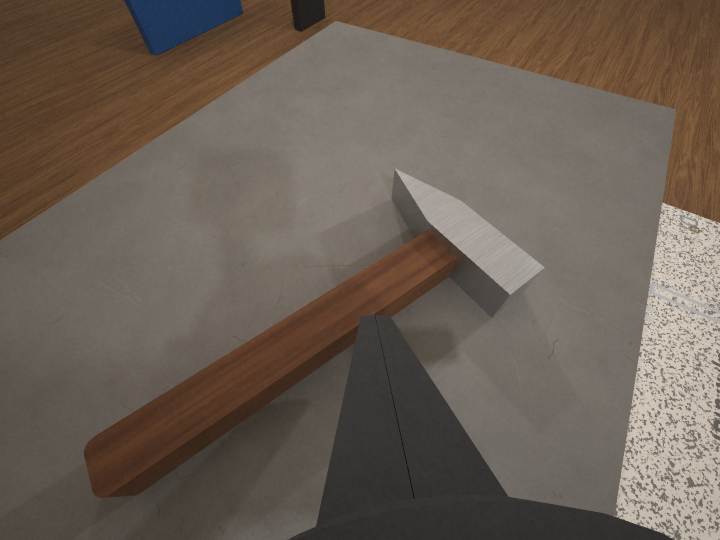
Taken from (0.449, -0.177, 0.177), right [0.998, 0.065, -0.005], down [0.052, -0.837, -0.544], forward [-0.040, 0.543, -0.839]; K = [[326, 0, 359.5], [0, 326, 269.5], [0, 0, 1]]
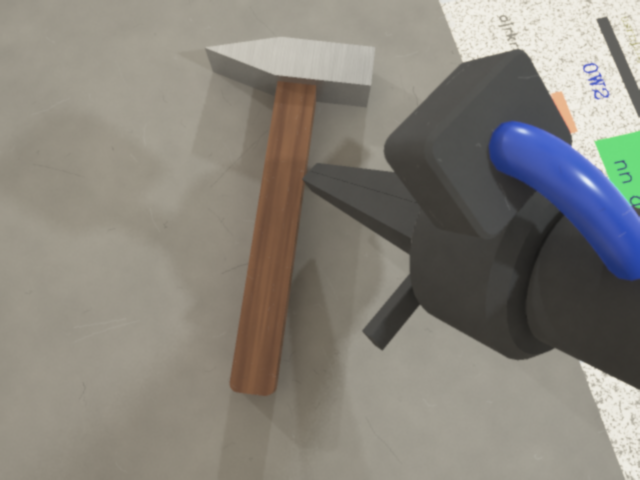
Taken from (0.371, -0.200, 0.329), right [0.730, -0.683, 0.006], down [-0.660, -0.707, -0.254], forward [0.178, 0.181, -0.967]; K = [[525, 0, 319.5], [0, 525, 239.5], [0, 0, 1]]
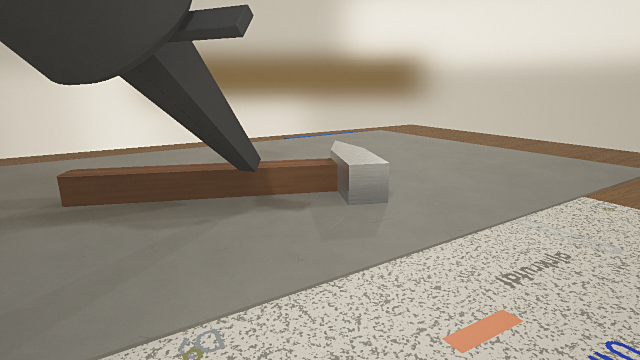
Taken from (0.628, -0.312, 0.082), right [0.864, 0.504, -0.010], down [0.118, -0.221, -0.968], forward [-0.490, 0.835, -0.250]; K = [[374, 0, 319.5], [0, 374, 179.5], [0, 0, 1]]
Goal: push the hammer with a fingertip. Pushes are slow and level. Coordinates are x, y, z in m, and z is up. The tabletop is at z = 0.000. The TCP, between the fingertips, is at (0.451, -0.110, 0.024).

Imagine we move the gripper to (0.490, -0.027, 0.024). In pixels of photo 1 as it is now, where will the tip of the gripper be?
(440, 207)

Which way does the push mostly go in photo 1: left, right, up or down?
up

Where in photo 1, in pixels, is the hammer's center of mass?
(445, 252)

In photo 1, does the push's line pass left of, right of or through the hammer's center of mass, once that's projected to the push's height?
Left of it

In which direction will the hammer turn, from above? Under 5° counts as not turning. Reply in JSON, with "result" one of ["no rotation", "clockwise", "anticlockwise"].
{"result": "clockwise"}
